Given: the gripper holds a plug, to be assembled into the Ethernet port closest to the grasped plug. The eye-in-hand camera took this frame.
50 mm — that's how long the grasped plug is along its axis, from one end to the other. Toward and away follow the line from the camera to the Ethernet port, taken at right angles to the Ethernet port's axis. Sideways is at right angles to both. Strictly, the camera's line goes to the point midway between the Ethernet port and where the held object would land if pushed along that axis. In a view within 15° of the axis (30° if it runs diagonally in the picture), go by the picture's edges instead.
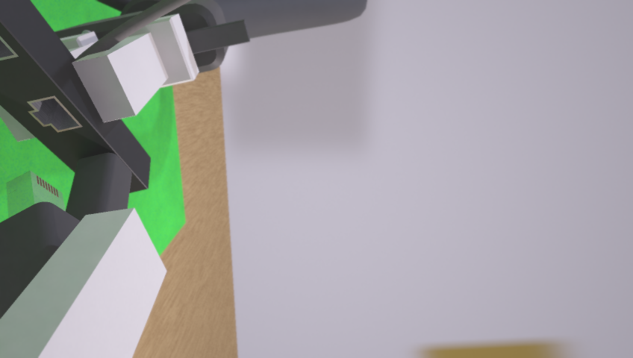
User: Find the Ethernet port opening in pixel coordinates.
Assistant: (56, 114)
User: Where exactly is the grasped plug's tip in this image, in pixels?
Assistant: (35, 187)
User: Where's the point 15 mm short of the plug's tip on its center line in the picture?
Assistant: (40, 225)
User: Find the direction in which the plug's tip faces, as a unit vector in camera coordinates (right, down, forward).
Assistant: [-0.53, -0.65, 0.55]
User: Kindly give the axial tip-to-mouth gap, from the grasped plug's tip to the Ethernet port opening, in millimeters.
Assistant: 24.1
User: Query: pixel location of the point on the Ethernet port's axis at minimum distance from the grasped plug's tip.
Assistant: (36, 173)
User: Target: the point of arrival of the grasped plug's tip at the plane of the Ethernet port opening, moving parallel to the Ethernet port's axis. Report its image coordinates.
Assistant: (54, 129)
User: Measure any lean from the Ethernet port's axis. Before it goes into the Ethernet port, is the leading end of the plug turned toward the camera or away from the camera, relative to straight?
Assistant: away
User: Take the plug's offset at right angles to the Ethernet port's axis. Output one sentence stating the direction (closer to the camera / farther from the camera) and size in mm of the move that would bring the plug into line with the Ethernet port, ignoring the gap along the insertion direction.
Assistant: Move it 6.6 mm closer to the camera.
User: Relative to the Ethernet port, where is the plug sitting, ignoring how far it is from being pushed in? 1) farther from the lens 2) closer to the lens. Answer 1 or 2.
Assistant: 1
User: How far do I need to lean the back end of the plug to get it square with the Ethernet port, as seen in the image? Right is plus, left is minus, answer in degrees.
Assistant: -13°
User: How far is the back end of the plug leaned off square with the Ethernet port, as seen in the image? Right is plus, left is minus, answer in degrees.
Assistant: 13°
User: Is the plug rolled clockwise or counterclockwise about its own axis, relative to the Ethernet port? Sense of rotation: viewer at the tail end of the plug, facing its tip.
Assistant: Counterclockwise
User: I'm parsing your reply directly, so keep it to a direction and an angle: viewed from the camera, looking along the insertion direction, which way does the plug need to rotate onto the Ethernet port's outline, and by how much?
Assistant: clockwise 4°
